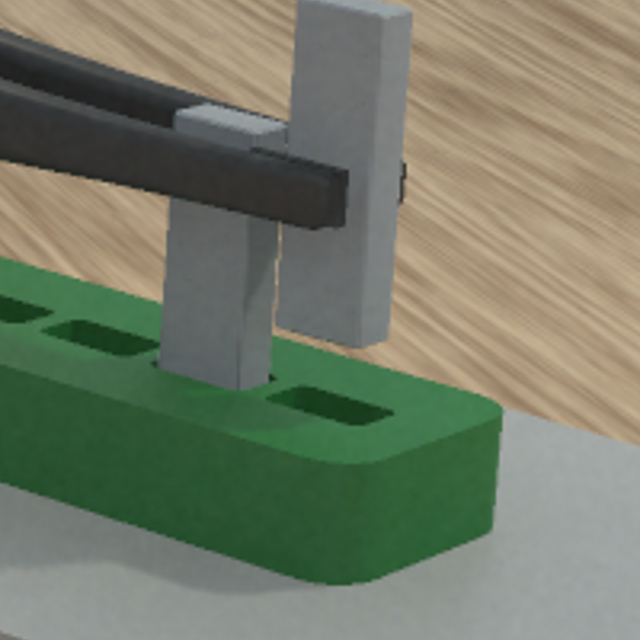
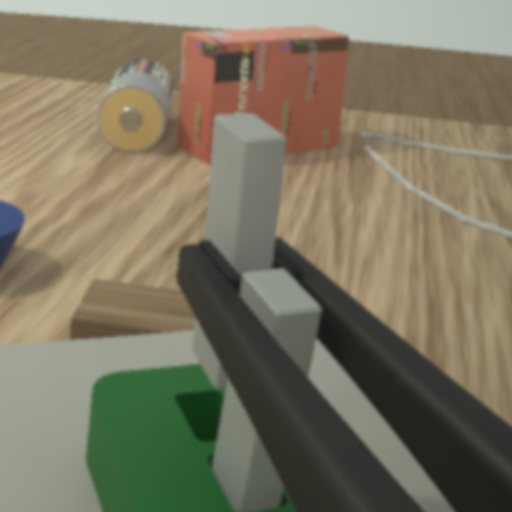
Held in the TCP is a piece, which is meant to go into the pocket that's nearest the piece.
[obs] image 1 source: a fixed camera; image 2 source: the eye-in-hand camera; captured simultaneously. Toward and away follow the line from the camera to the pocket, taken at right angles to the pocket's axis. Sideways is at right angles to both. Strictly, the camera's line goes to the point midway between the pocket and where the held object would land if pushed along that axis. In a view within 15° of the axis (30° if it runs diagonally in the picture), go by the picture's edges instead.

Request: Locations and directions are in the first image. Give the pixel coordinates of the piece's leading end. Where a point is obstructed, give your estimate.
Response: (331, 334)
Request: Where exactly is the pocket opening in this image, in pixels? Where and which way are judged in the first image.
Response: (329, 405)
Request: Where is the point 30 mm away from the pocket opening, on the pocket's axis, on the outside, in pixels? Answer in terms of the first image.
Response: (346, 189)
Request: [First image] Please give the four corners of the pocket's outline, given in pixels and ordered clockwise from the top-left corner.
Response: (259, 398), (303, 384), (400, 412), (357, 428)
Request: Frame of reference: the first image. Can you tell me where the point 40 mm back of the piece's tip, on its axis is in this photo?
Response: (352, 40)
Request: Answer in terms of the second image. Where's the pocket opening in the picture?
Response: (209, 415)
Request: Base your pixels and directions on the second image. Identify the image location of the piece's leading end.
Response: (221, 367)
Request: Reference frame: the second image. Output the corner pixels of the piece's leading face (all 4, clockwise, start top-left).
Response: (193, 351), (226, 347), (251, 384), (216, 389)
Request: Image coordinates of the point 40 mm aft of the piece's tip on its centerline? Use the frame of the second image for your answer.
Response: (247, 155)
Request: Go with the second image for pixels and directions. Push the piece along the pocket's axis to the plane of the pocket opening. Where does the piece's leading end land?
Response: (214, 414)
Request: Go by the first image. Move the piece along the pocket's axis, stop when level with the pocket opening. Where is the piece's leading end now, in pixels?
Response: (325, 407)
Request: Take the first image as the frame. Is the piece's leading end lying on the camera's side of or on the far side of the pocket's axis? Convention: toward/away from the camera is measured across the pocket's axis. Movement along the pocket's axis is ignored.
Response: Camera's side
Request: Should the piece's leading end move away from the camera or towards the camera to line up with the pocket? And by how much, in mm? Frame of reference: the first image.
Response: Away, 0.8 mm
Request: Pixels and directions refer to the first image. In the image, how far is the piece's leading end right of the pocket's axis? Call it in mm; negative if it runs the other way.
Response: -0.5
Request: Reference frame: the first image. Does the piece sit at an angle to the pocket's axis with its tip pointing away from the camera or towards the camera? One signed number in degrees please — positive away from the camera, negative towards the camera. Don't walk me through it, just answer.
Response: -0.6
